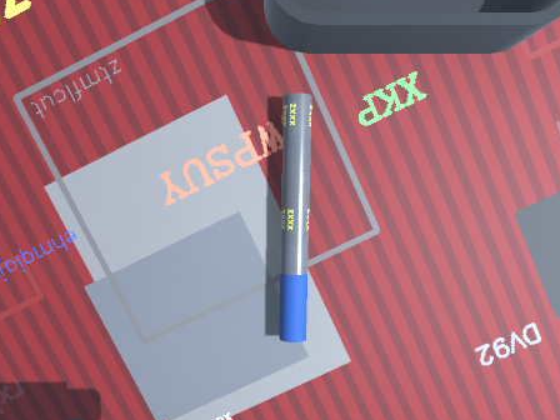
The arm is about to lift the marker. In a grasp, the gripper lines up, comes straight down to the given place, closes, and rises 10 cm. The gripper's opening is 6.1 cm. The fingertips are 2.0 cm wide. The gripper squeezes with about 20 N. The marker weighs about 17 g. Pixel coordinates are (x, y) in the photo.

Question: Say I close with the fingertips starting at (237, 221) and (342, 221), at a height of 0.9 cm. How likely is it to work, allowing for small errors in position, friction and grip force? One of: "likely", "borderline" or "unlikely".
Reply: borderline
